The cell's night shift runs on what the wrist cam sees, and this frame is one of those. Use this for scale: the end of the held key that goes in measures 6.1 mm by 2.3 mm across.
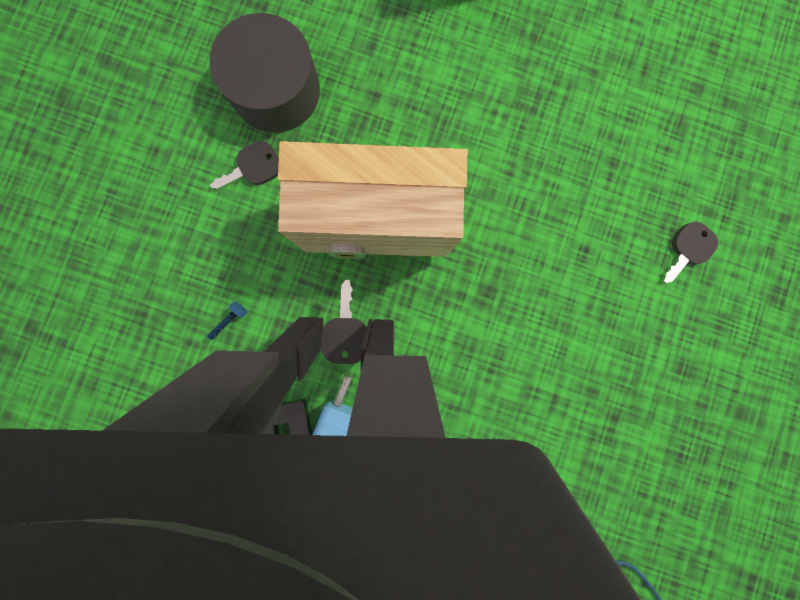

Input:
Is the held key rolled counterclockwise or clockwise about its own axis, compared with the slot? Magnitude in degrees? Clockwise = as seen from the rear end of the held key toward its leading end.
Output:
Unclear from this view: somewhere between 20 degrees clockwise and 20 degrees counterclockwise. I'd look again from closer, or from another side.

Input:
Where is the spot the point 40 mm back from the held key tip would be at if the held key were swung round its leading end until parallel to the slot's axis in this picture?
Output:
[344, 357]

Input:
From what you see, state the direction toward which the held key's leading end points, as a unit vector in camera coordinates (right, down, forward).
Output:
[0.03, -1.00, 0.09]

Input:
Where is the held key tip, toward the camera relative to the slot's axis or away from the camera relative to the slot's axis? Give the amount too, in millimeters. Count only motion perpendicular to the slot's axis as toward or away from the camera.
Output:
Hard to tell from this view: somewhere between 3 mm toward and 9 mm away. I'd look again from closer, or from another side.

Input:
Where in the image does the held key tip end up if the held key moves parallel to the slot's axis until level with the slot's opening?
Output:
[348, 255]

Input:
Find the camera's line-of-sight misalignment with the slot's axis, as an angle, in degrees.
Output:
79 degrees

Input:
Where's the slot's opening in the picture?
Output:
[346, 255]

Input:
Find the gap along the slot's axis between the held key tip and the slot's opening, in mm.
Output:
13 mm

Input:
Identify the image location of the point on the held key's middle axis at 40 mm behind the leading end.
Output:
[344, 357]

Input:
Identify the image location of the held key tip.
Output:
[347, 280]

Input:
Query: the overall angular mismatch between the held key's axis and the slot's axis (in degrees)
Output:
2 degrees
